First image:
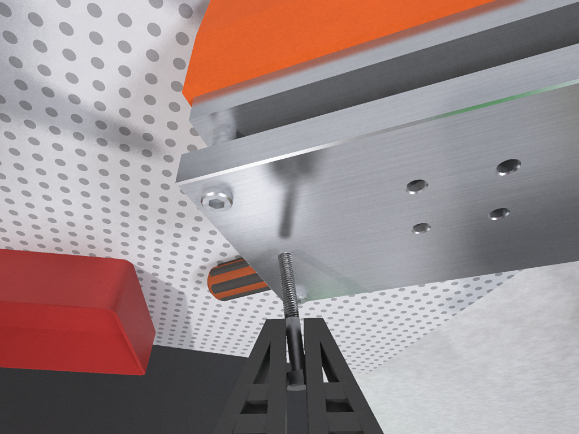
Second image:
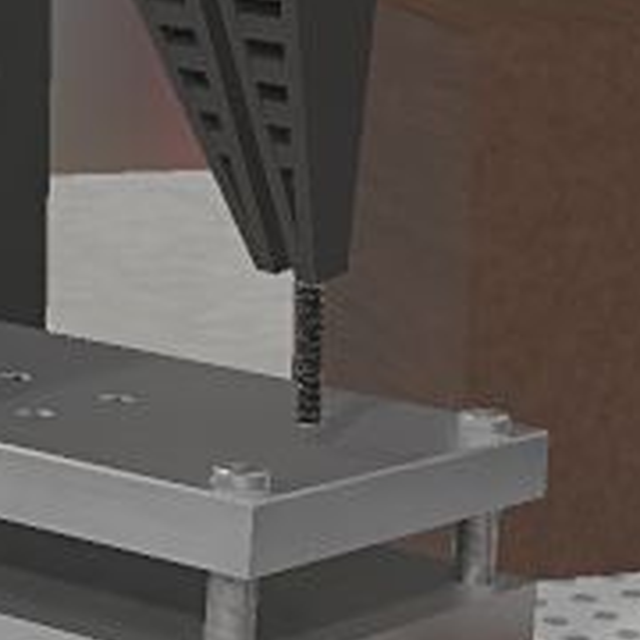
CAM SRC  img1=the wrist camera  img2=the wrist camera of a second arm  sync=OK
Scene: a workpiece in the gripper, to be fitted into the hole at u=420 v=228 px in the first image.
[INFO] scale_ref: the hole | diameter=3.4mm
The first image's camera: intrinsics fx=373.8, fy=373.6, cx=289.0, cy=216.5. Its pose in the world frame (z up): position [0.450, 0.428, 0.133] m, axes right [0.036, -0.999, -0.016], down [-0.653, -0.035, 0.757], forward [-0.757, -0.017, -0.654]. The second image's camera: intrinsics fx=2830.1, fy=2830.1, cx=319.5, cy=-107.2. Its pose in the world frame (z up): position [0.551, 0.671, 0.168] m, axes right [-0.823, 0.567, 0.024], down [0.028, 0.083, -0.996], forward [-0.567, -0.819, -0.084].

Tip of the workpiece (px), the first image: [284, 254]
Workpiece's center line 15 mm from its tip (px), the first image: [292, 321]
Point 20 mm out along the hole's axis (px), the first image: [445, 321]
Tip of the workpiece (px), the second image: [309, 424]
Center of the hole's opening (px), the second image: [115, 398]
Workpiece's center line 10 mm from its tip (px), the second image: [310, 329]
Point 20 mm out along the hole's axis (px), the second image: [129, 223]
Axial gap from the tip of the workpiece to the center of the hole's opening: 2.6 mm
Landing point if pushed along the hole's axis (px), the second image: [307, 448]
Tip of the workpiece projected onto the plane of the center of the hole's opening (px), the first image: [284, 244]
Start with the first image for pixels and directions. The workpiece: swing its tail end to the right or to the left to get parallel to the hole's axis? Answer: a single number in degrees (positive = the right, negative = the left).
-6
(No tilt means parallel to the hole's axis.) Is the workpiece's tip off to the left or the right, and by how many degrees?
The left, 6°
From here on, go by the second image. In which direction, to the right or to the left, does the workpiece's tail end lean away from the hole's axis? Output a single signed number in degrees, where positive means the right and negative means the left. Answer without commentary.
-3
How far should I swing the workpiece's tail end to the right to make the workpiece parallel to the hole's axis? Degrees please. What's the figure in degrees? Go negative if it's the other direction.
3
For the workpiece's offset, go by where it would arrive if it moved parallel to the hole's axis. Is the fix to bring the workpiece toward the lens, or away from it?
Away from the lens, 20.0 mm.
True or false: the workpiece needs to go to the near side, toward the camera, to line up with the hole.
False
